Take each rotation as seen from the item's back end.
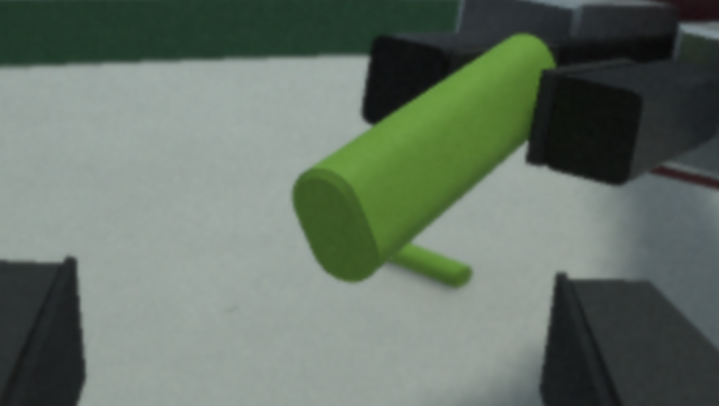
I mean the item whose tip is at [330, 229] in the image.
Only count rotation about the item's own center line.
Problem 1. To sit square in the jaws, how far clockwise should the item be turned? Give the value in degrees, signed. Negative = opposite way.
-28
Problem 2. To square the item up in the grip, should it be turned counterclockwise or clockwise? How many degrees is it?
Counterclockwise, 28°
